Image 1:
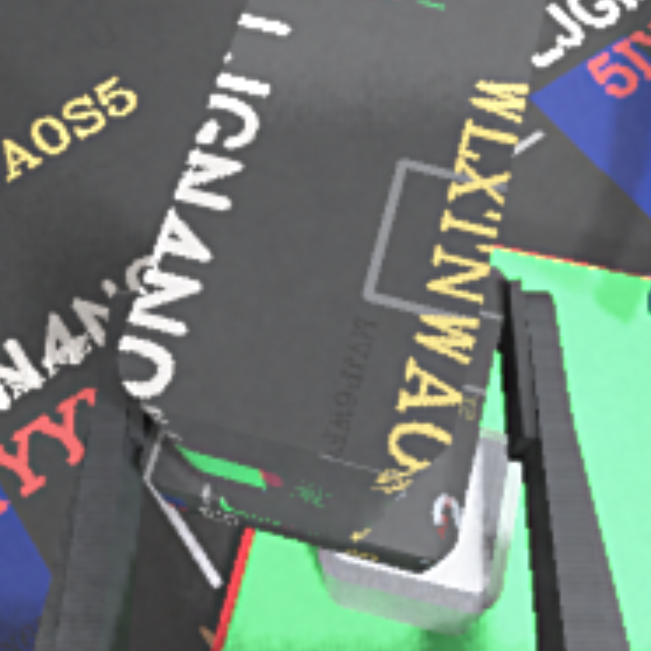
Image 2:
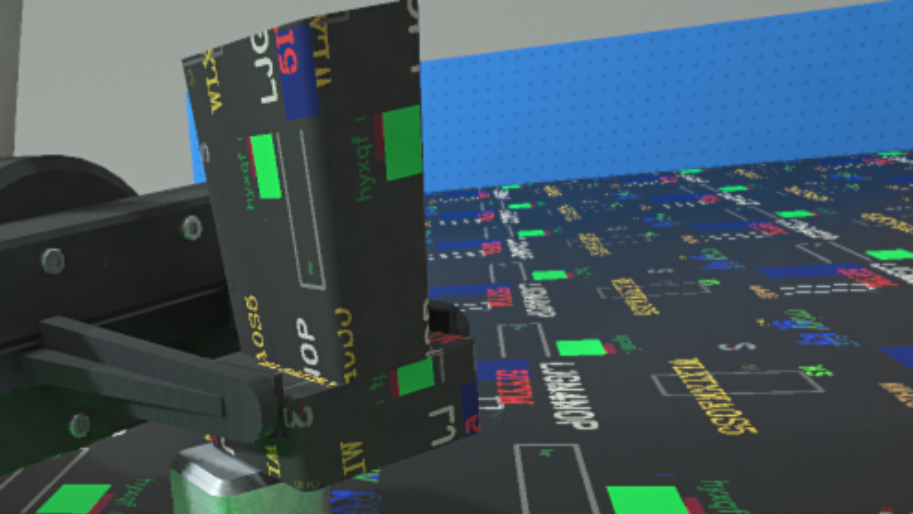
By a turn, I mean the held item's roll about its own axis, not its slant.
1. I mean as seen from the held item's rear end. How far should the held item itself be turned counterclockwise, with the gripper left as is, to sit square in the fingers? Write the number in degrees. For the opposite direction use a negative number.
15
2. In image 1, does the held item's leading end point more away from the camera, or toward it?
away
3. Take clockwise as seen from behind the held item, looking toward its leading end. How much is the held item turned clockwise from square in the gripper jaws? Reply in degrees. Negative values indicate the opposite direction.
15
